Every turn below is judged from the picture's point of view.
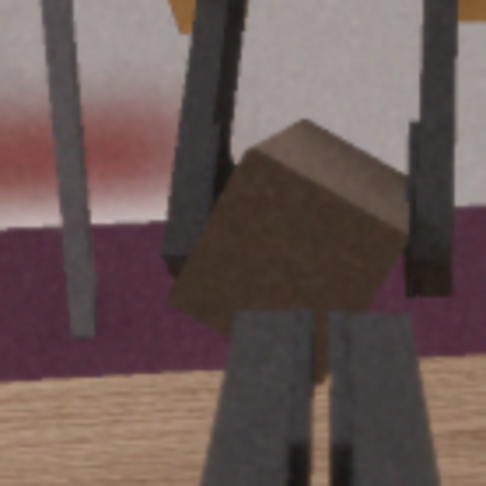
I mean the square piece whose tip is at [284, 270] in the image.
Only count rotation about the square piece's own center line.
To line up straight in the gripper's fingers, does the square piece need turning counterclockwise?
yes
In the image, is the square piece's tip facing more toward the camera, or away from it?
toward
